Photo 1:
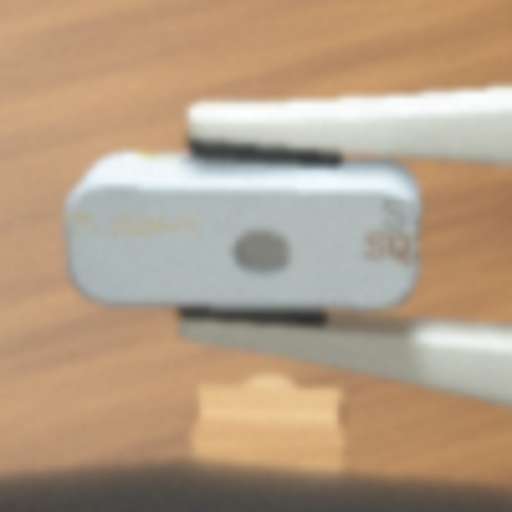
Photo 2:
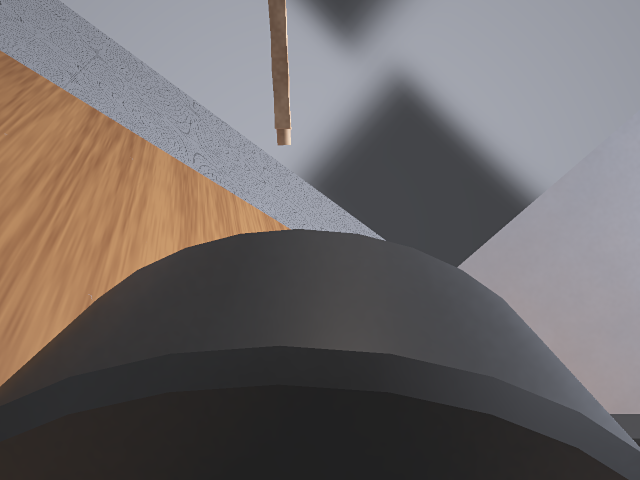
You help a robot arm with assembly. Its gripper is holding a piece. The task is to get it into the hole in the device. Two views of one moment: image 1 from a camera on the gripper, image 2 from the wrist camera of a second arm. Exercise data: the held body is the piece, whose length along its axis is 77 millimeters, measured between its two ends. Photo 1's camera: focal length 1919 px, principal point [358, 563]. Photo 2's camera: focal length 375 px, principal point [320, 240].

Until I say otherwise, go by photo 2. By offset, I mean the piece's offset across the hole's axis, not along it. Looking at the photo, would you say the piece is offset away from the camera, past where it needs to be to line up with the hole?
No
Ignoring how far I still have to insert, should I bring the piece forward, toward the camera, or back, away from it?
I should bring it back.
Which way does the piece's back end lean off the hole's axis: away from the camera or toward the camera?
Toward
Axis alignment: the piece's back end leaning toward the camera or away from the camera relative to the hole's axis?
Toward
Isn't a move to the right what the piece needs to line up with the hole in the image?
Yes
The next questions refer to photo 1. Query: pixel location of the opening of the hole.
[262, 252]
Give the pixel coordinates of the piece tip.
[269, 395]
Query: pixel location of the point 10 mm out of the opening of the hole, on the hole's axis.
[254, 272]
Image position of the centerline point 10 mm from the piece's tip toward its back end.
[268, 426]
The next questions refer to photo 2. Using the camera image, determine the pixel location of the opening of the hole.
[310, 241]
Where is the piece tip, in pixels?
[284, 145]
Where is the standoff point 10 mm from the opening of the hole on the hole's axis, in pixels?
[309, 211]
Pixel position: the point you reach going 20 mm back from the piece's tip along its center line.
[281, 75]
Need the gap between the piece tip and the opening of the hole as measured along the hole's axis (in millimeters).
31.5
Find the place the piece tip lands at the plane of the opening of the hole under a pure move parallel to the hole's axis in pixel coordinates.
[287, 243]
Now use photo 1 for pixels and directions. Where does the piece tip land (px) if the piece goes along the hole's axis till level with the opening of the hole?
[291, 319]
